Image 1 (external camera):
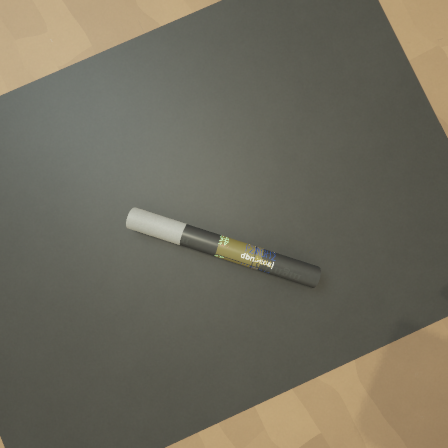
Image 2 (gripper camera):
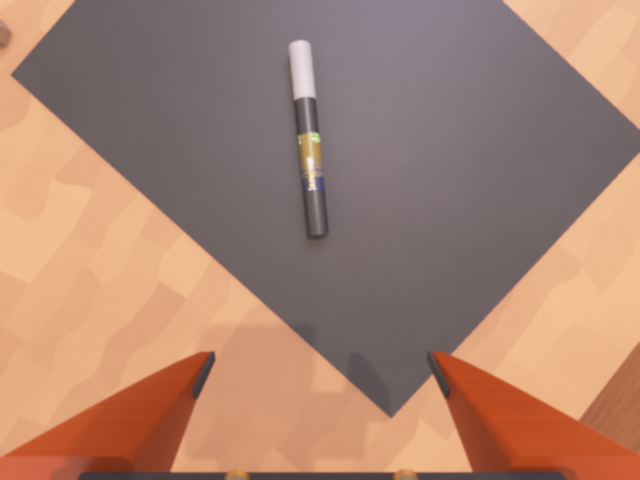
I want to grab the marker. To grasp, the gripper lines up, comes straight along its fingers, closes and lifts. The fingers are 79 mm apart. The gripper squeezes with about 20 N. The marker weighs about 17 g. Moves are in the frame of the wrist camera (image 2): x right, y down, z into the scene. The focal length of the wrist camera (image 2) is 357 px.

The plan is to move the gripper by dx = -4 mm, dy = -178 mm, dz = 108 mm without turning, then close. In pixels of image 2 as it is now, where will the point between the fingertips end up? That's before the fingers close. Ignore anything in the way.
(315, 39)

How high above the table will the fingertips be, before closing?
32 mm

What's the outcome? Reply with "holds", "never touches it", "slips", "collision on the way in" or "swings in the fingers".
never touches it
